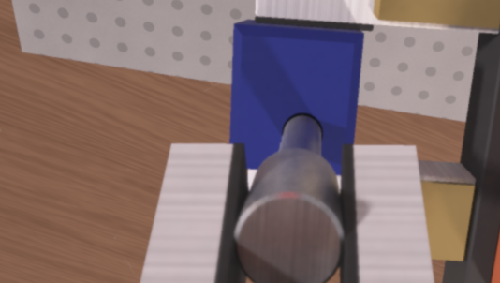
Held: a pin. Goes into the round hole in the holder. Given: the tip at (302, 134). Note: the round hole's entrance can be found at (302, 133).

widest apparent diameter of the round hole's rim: 41 px
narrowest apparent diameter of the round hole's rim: 40 px
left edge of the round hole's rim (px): (281, 133)
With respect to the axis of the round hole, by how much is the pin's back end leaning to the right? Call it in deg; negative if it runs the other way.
0
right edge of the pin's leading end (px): (321, 134)
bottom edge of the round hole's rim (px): (302, 153)
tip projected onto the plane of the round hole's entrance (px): (302, 134)
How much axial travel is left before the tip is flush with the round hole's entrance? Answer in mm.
Hard to tell when looking along the axis: roughly 0 to 10 mm. A side view would help.
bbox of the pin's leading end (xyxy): [283, 115, 321, 152]
